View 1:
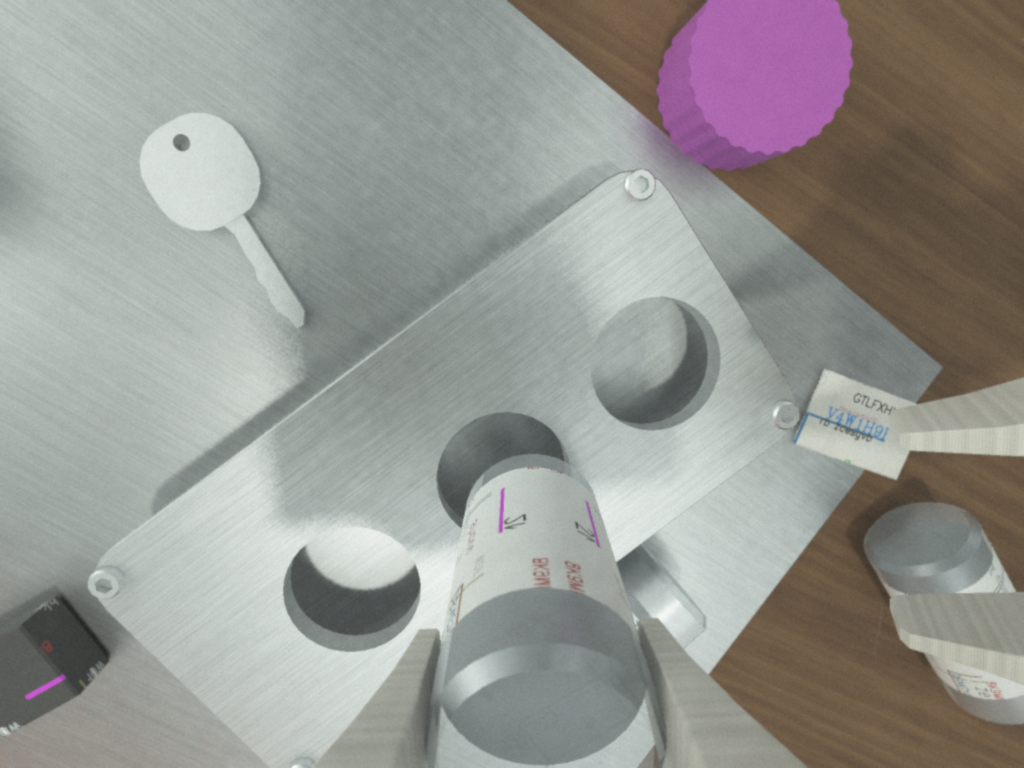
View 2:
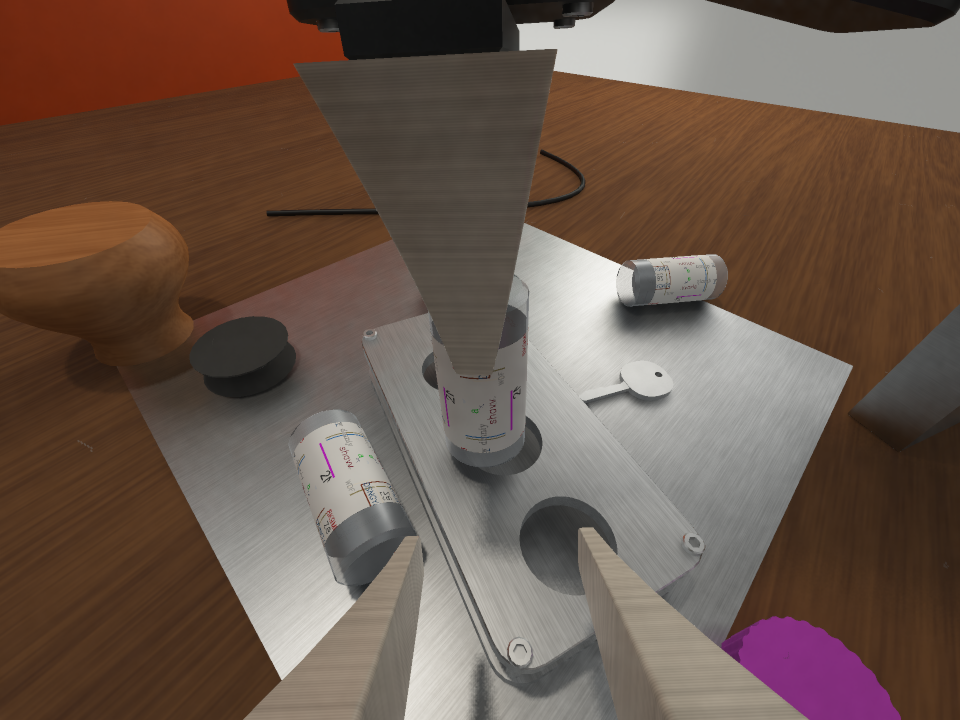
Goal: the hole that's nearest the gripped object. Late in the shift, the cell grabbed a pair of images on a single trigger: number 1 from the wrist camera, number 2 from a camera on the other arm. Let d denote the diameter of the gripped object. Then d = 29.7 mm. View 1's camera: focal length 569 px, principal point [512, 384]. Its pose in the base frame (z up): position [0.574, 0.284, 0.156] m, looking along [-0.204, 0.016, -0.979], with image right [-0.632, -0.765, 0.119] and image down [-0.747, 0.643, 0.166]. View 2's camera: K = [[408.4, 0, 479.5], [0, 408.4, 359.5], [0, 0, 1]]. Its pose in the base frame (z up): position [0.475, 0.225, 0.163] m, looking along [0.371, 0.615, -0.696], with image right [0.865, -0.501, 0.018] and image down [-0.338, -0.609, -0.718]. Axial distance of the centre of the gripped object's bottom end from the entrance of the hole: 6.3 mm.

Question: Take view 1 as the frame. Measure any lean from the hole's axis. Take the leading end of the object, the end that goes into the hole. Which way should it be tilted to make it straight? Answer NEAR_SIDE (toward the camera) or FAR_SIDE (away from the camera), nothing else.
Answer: FAR_SIDE
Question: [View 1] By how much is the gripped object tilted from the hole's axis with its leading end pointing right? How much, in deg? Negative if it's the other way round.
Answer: 8.4
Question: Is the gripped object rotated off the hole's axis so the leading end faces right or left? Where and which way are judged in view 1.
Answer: right
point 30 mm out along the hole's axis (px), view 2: [507, 388]
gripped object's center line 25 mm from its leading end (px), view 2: [482, 388]
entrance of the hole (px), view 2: [502, 439]
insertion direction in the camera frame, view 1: [-0.12, -0.17, 0.98]
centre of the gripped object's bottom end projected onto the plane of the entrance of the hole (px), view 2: [484, 448]
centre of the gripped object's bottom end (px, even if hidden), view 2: [485, 439]
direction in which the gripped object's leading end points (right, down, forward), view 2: [0.04, 0.81, 0.59]
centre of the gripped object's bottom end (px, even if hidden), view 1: [531, 512]
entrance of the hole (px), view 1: [504, 477]
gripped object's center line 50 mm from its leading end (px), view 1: [541, 676]
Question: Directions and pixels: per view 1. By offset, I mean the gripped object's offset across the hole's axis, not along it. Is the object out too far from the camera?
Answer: Yes
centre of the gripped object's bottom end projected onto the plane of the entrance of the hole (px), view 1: [527, 501]
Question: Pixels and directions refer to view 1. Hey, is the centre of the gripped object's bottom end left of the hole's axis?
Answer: no
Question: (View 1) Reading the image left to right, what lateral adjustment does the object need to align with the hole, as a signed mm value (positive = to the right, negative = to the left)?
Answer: -3.2 mm
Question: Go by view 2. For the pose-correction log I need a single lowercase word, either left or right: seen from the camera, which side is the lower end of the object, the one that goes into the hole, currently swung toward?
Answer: right
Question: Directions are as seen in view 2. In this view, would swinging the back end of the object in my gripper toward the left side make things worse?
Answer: Yes
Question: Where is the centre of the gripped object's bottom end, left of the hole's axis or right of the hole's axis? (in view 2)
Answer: left
